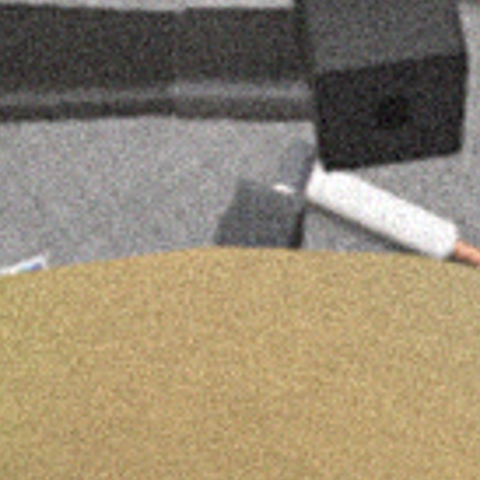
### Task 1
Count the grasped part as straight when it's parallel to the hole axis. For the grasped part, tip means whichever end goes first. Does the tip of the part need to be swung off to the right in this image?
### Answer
No.
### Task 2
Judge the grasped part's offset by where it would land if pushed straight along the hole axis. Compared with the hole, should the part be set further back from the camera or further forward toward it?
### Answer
Further forward
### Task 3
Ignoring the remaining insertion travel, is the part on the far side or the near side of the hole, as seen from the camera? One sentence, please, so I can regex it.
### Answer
It is on the far side.
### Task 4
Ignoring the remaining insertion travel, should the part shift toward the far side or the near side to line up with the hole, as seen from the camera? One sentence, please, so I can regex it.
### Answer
It should shift toward the near side.
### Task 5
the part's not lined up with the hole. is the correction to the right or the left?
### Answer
to the right
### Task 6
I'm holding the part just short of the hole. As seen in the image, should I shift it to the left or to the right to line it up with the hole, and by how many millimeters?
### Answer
To the right, 9.5 mm
